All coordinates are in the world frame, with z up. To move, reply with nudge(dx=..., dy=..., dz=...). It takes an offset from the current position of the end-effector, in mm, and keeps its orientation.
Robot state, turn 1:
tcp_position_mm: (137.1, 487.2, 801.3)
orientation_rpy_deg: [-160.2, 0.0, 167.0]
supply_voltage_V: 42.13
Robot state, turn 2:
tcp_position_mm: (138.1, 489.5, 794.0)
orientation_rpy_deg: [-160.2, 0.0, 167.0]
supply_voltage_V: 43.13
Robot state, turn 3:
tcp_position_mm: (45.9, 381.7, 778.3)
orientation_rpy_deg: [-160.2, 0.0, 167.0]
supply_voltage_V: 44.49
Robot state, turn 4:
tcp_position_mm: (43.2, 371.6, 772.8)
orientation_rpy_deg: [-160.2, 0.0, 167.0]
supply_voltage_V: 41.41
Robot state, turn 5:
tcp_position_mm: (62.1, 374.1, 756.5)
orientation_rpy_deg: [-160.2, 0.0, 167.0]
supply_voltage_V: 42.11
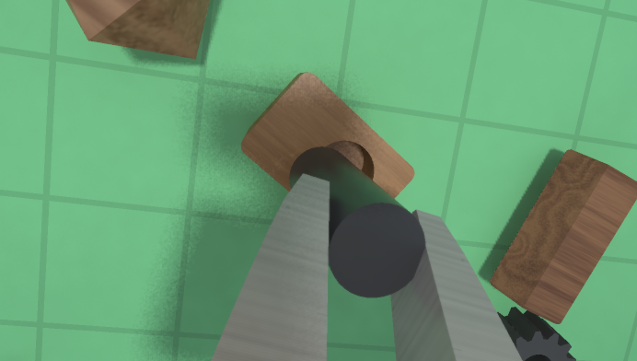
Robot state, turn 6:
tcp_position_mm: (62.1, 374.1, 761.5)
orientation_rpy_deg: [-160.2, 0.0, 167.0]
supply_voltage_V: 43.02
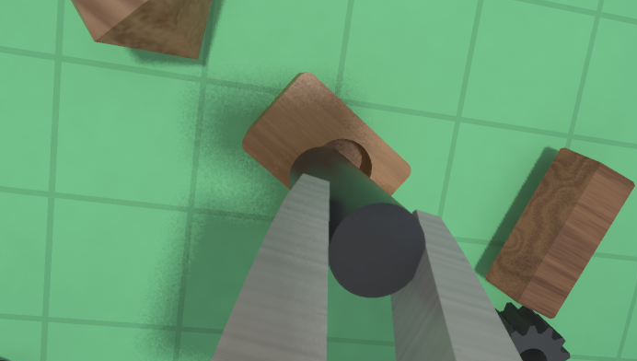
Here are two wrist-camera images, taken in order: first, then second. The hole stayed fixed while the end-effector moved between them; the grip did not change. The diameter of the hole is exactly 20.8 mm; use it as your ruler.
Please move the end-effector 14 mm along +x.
nudge(dx=14.0, dy=0.0, dz=0.0)
